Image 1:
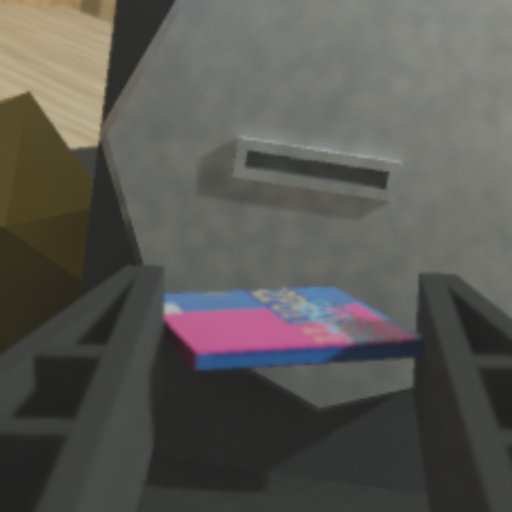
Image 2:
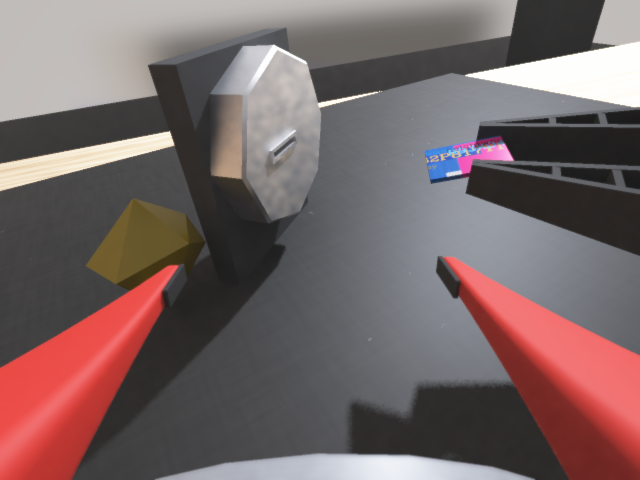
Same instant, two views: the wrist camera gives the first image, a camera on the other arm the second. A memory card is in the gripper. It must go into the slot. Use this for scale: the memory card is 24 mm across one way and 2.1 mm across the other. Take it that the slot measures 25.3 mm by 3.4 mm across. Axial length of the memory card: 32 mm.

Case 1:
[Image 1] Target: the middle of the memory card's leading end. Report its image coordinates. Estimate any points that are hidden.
[238, 298]

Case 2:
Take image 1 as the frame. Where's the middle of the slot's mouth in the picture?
[317, 170]

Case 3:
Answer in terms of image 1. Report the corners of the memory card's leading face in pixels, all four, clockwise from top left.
[141, 294], [332, 286], [332, 302], [141, 312]

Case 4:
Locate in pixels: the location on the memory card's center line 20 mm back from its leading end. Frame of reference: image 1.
[281, 331]

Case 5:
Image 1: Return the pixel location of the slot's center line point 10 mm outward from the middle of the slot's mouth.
[318, 184]

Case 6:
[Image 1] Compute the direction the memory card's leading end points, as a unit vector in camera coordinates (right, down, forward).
[-0.29, -0.12, 0.95]

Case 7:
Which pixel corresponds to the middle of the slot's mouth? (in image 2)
[285, 146]

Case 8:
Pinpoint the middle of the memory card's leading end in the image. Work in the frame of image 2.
[427, 166]

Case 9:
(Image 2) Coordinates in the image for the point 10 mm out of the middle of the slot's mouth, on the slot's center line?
[302, 147]

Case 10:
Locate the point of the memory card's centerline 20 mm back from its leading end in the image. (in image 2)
[476, 157]

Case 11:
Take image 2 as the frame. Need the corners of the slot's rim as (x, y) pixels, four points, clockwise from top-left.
[273, 153], [295, 134], [296, 140], [274, 159]

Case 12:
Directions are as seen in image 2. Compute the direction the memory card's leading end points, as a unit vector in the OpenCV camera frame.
[-0.95, 0.14, 0.27]

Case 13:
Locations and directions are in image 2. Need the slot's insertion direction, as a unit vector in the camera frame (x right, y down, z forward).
[-0.92, -0.16, 0.36]

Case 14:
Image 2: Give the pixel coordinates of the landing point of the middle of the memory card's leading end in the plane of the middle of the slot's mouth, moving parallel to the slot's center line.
[275, 154]

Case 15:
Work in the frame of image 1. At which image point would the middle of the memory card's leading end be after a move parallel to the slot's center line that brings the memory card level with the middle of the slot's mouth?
[256, 158]

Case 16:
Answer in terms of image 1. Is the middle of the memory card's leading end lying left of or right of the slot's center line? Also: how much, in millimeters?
10.7 mm left

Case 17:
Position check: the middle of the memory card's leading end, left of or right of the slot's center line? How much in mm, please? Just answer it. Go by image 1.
10.7 mm left

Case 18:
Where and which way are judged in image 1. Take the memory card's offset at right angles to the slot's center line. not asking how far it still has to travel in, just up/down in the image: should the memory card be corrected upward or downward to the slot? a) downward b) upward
a

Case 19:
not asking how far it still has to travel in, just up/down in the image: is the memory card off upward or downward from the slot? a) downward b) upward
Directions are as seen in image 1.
b

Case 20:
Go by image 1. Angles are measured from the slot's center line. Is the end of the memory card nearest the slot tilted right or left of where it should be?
left

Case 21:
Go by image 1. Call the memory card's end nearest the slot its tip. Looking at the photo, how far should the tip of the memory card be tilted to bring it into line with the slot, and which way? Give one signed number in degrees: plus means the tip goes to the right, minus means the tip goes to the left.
16°

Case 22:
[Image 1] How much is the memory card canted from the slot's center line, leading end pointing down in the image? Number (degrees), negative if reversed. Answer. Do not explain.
8

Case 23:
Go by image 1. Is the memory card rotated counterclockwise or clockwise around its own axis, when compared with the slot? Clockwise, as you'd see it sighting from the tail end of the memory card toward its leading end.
counterclockwise

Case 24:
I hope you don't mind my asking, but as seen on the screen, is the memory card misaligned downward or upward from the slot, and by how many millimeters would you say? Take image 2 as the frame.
Downward, 4.1 mm

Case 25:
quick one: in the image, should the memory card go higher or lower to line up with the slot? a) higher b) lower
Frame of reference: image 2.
a

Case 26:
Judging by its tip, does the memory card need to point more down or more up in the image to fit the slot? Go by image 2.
up

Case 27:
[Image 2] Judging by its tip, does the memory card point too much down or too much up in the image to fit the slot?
down
